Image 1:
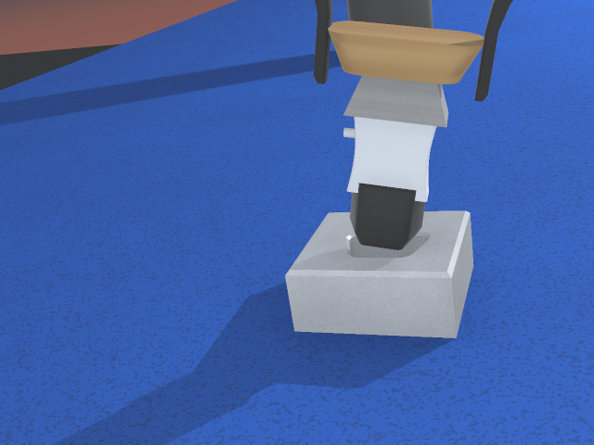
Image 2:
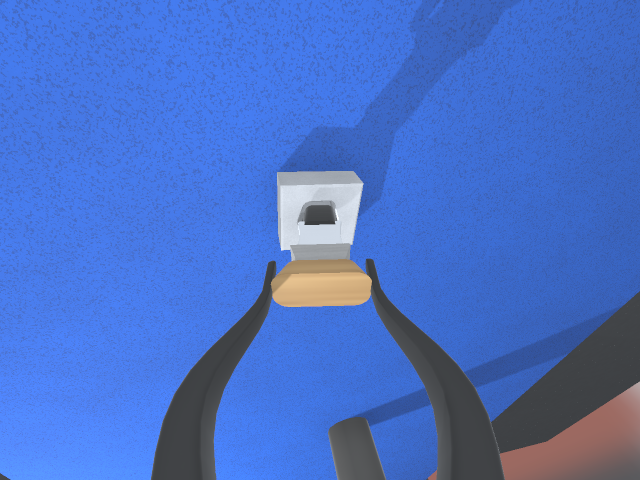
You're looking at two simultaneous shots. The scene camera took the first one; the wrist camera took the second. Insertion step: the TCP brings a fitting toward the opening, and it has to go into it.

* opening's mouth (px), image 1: (384, 244)
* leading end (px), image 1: (382, 239)
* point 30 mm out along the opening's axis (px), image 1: (373, 147)
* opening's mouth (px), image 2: (318, 213)
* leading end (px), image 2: (319, 213)
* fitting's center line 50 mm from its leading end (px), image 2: (321, 274)
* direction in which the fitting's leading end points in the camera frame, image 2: [-0.01, -0.60, 0.80]
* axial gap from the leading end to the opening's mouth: 3 mm
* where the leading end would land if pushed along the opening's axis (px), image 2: (318, 210)
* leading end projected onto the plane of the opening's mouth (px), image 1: (383, 247)
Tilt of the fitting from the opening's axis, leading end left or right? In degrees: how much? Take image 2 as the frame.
right, 11 degrees
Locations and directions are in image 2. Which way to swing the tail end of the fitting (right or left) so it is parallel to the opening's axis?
right
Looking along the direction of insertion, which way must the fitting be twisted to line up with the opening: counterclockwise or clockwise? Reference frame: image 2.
clockwise
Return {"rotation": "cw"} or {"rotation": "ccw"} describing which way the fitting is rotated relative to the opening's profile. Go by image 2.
{"rotation": "ccw"}
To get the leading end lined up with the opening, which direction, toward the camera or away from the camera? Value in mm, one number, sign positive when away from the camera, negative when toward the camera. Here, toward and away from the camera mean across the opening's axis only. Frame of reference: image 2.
2
